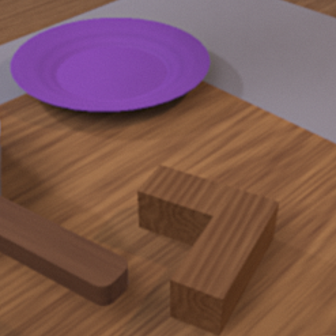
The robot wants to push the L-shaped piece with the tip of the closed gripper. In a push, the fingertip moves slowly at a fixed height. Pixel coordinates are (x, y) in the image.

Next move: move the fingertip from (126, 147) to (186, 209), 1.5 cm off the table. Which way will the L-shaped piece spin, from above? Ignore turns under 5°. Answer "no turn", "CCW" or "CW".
no turn
